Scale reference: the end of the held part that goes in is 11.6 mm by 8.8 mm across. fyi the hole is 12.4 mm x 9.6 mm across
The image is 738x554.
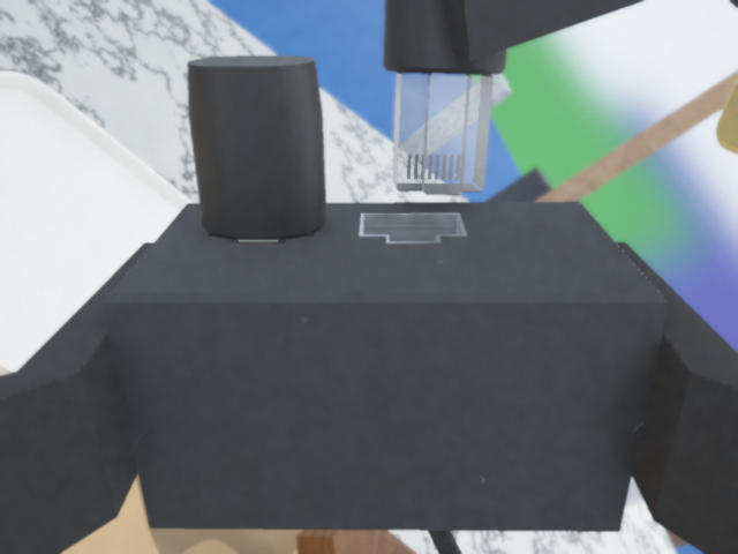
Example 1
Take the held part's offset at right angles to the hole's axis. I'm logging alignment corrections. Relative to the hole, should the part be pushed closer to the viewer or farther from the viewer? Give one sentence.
It should be pushed closer to the viewer.
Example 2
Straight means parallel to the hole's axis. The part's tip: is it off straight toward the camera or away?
Toward, by 7°.
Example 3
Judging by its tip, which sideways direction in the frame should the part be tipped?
Right
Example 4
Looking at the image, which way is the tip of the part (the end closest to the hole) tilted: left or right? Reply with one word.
left
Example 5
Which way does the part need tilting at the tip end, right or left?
Right
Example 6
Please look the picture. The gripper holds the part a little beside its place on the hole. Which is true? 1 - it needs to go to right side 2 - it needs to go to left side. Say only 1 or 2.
2
